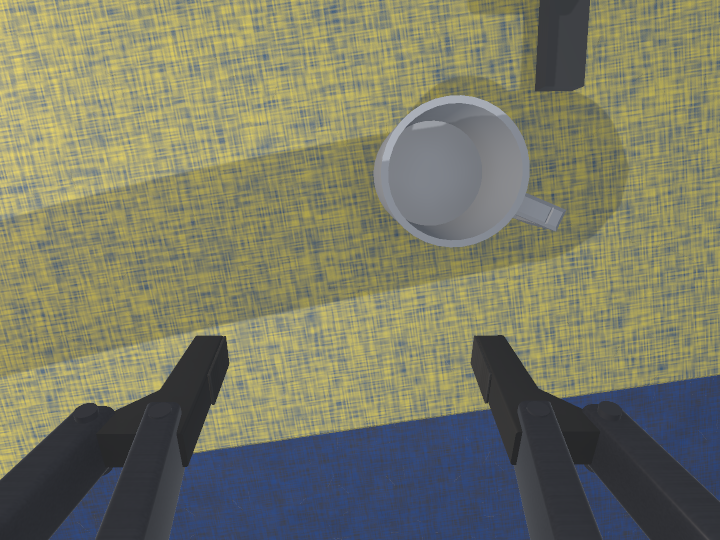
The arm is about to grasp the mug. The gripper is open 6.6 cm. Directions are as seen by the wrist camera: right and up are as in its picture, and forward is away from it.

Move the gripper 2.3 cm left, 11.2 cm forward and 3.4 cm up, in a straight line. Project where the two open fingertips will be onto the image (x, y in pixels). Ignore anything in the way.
[240, 244] and [375, 244]

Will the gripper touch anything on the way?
No
